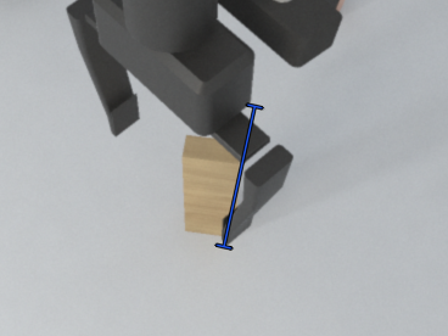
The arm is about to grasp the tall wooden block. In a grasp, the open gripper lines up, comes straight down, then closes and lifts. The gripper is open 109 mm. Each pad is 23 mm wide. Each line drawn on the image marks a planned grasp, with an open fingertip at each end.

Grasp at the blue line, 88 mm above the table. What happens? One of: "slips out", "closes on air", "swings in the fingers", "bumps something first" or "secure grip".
secure grip
